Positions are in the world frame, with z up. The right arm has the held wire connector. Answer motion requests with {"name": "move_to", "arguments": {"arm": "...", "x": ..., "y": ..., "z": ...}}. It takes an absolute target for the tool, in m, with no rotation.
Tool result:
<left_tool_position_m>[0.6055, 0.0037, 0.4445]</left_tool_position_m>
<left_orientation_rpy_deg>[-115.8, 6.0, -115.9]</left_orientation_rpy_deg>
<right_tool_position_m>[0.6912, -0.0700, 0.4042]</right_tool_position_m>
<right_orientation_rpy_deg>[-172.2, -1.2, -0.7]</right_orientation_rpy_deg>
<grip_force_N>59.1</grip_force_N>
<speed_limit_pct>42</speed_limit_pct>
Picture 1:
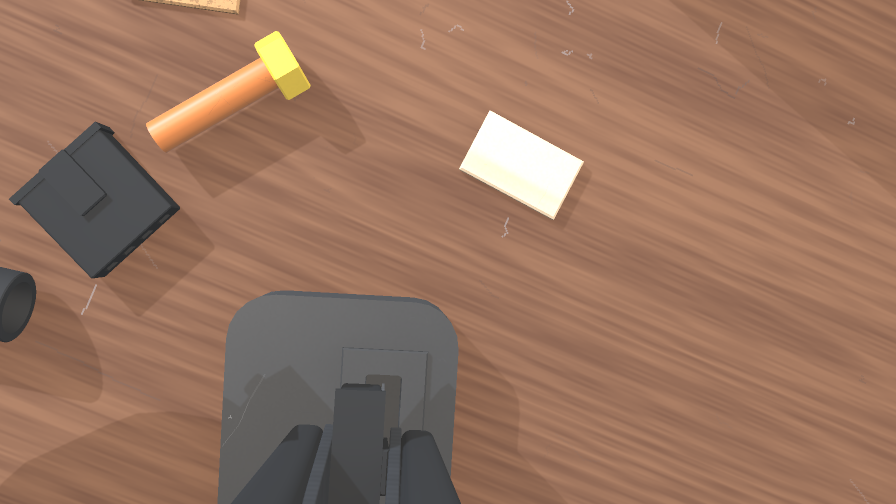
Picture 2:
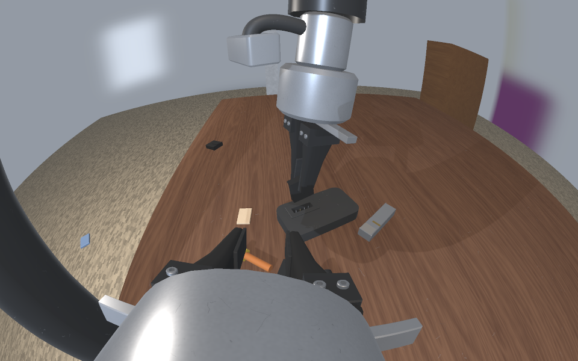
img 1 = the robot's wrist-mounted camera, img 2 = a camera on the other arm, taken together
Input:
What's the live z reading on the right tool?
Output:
0.4042

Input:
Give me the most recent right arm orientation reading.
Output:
[-172.2, -1.2, -0.7]
